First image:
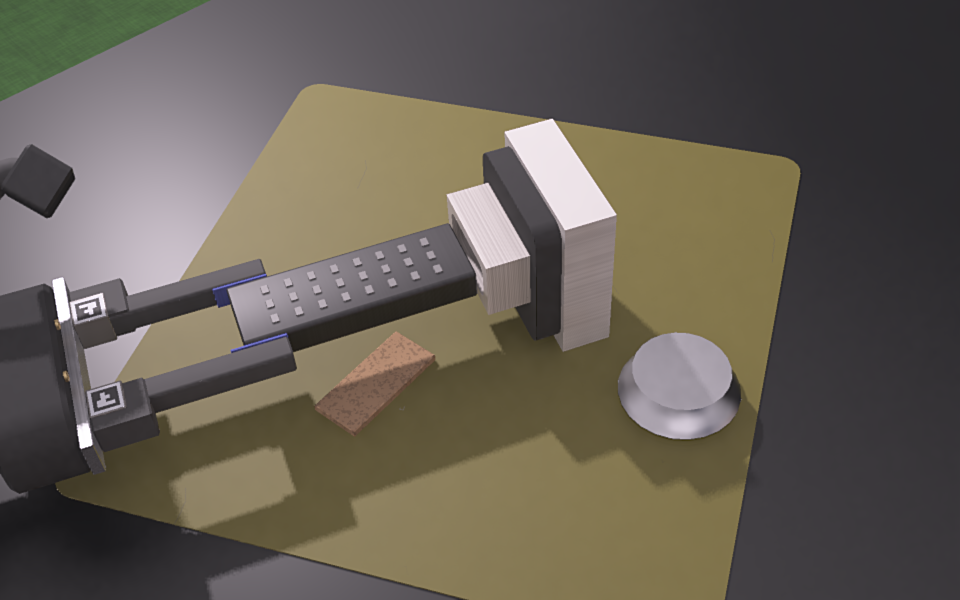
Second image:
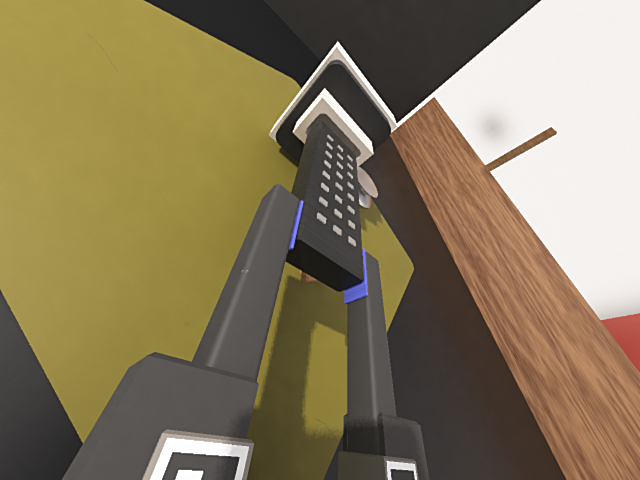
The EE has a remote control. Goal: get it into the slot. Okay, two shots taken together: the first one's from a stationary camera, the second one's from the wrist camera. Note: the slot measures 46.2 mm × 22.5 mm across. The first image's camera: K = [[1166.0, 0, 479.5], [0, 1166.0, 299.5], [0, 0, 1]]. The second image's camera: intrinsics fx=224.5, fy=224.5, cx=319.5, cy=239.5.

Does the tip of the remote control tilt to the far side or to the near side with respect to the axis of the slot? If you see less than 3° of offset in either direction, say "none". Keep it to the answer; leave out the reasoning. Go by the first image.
none
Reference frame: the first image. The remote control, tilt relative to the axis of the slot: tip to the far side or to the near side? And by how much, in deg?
far side, 0.2°
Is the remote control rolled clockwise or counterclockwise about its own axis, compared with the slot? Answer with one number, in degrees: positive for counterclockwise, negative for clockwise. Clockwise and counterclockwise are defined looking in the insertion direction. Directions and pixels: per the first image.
0.0
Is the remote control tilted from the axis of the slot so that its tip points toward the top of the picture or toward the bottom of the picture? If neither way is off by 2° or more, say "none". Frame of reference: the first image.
none
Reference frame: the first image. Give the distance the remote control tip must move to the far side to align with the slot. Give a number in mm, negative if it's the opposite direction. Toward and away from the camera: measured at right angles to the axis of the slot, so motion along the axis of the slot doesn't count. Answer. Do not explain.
-1.1
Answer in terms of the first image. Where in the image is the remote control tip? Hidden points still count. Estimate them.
x=463, y=258
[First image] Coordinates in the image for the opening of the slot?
x=467, y=254
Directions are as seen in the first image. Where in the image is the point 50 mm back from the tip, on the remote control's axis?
x=370, y=286
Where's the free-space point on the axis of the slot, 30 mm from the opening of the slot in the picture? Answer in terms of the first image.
x=412, y=270
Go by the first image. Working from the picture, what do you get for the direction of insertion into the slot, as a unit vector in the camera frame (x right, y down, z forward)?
[0.94, -0.29, 0.21]
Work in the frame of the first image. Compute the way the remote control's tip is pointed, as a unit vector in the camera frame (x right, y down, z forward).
[0.93, -0.29, 0.21]
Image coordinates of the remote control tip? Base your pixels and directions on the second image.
x=332, y=146
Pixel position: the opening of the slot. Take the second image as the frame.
x=333, y=143
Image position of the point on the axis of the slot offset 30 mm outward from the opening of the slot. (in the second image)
x=332, y=162
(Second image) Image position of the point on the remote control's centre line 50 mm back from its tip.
x=329, y=181
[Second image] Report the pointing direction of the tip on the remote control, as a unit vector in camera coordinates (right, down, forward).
[0.08, -0.73, 0.67]
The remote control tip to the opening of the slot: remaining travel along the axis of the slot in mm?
2.4 mm
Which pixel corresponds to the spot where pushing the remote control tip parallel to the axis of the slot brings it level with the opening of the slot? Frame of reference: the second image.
x=332, y=145
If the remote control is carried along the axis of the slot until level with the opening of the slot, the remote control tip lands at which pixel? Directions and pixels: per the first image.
x=467, y=257
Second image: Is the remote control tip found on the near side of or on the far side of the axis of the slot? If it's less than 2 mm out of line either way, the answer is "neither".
neither
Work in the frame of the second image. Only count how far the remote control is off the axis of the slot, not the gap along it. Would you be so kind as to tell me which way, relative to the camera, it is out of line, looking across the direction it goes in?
Away from the camera
